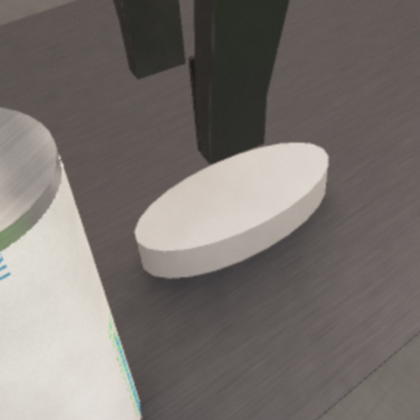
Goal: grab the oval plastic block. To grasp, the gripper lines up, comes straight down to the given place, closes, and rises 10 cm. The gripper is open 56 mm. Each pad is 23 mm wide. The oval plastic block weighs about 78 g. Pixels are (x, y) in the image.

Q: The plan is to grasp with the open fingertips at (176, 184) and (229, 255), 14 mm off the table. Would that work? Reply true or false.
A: true
